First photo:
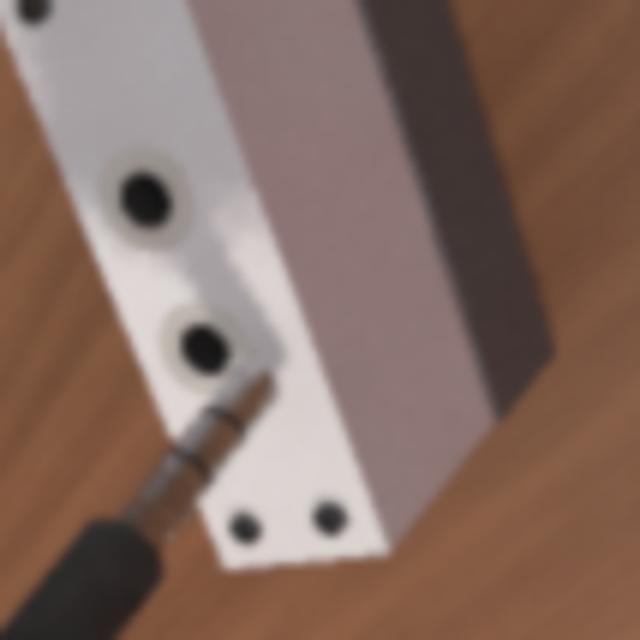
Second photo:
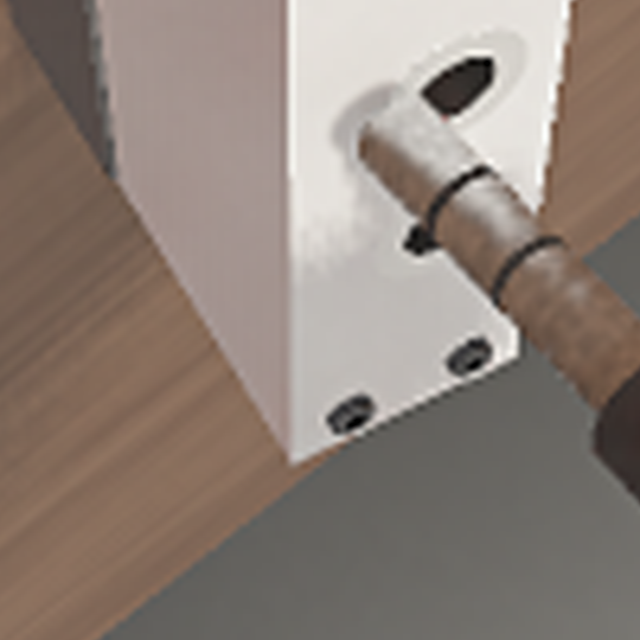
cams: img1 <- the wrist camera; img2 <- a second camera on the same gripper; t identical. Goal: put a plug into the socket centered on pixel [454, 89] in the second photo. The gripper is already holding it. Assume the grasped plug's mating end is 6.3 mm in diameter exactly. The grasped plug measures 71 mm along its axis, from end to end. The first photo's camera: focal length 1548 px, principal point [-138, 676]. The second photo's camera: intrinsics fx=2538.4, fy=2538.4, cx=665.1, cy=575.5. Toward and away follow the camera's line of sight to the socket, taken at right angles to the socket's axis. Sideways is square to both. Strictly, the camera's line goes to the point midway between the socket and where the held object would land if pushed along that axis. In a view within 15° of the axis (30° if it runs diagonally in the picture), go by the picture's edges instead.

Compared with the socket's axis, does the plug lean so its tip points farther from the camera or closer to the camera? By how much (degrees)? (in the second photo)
Farther, 7.3°
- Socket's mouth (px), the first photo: [205, 350]
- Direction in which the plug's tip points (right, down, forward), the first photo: [0.59, -0.69, 0.41]
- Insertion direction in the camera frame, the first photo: [0.61, -0.56, 0.56]
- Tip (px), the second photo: [386, 125]
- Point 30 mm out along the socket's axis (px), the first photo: [69, 473]

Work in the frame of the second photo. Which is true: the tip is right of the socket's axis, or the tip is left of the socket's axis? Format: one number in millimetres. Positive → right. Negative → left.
-5.5

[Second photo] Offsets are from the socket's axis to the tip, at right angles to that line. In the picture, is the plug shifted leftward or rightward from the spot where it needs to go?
It's shifted leftward.
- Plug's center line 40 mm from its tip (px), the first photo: [73, 617]

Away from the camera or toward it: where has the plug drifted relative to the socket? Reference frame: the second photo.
Toward it

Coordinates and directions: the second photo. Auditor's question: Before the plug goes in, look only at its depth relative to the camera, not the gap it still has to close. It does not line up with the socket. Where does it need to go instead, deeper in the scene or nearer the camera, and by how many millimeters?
Deeper in the scene, 6.3 mm
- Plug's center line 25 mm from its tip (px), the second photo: [606, 353]
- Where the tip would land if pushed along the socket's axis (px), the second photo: [367, 96]
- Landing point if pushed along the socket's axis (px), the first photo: [269, 369]

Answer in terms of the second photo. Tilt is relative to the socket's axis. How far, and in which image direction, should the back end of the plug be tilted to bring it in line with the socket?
8.8° to the left
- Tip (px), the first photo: [259, 380]

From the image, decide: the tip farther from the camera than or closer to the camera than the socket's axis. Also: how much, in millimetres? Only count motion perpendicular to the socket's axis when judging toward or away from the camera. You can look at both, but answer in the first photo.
Closer, 4.8 mm
